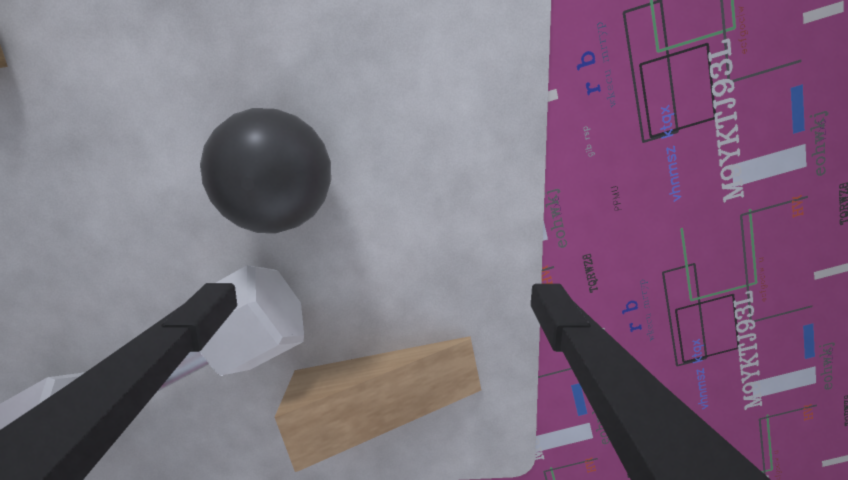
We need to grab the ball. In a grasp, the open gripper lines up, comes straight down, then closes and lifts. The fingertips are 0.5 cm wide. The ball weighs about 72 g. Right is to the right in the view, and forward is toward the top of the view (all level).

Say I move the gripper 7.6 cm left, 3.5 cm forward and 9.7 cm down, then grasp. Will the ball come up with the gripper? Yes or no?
No

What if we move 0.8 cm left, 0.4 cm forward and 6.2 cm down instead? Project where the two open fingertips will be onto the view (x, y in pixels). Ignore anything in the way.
[270, 224] and [478, 225]

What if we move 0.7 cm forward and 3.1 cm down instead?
[266, 239] and [512, 240]

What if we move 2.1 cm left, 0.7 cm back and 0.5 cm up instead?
[162, 325] and [462, 325]

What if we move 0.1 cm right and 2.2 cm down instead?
[263, 267] and [519, 267]

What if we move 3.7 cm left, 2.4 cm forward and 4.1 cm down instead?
[166, 186] and [407, 187]

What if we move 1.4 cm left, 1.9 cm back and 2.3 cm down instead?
[227, 316] and [474, 316]

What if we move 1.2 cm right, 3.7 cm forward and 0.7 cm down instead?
[273, 164] and [577, 165]
